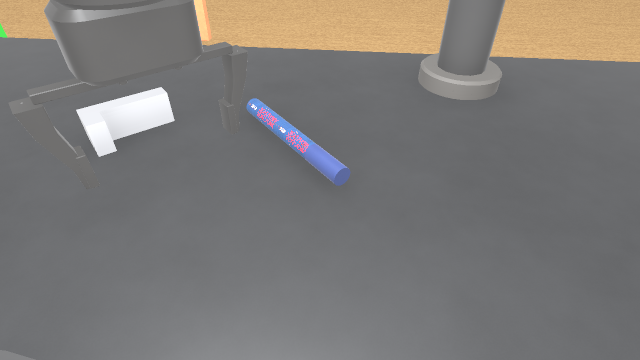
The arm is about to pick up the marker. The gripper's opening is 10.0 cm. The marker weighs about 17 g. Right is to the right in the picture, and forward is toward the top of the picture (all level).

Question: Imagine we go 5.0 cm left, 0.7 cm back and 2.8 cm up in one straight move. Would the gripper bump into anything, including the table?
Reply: No
